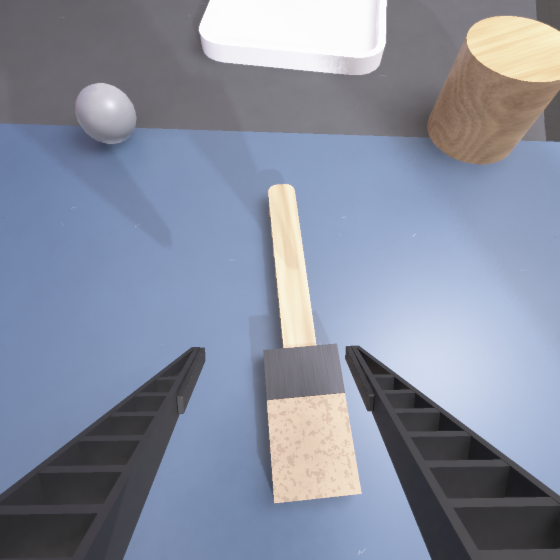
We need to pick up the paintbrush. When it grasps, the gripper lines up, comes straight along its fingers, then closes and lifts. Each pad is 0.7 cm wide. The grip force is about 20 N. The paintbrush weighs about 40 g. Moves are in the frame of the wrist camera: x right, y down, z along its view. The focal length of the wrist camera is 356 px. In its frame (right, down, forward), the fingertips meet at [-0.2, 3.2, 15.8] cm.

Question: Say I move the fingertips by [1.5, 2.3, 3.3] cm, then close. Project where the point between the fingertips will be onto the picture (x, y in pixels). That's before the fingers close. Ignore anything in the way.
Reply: [303, 384]

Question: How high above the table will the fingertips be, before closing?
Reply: 0.6 cm

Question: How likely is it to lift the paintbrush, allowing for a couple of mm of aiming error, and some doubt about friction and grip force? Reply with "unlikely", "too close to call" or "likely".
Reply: likely
